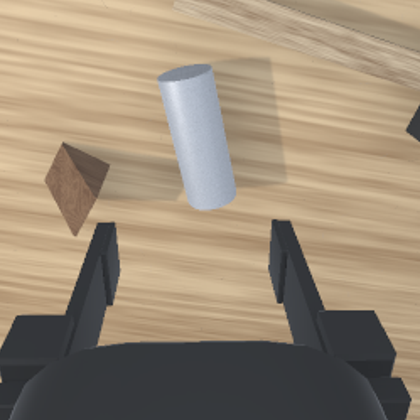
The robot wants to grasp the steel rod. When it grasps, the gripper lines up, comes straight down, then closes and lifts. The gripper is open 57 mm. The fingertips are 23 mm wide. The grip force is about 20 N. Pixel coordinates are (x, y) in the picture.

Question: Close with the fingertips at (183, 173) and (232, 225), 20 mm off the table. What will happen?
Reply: A finger hits the steel rod on the way in.
